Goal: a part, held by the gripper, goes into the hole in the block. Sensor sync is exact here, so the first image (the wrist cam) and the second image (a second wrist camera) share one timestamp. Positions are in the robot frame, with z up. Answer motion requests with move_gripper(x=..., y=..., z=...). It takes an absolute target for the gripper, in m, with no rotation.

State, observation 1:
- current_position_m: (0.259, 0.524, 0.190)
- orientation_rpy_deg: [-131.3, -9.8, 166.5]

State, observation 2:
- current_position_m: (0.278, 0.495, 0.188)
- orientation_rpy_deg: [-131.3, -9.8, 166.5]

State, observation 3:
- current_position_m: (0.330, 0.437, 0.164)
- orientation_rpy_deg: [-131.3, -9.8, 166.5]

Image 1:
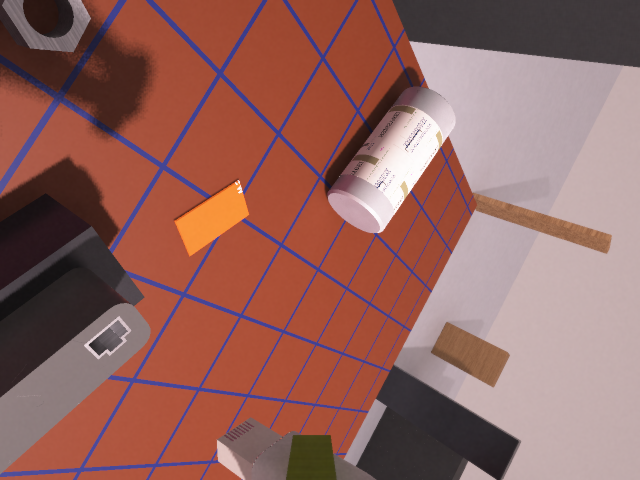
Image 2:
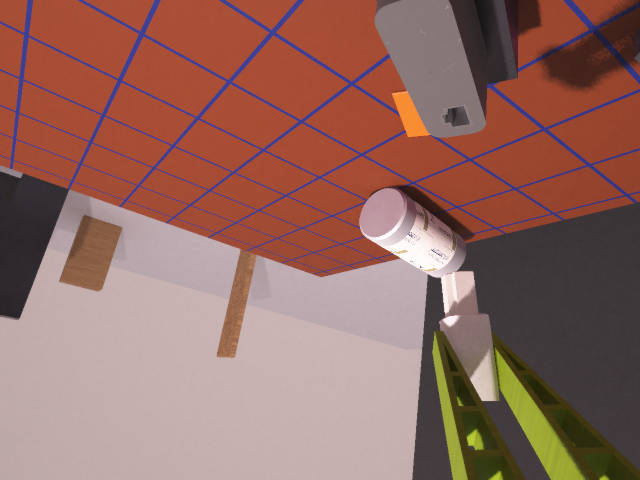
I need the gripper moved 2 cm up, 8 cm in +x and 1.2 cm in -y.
move_gripper(x=0.410, y=0.425, z=0.184)
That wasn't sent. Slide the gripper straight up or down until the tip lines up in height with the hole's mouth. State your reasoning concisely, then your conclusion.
Now at (0.330, 0.437, 0.164)
Move by (0.000, 0.000, -0.066)
x: 0.330 + 0.000 = 0.330
y: 0.437 + 0.000 = 0.437
z: 0.164 - 0.066 = 0.098
Answer: move_gripper(x=0.330, y=0.437, z=0.098)
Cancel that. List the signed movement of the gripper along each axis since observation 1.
(0.071, -0.087, -0.026)
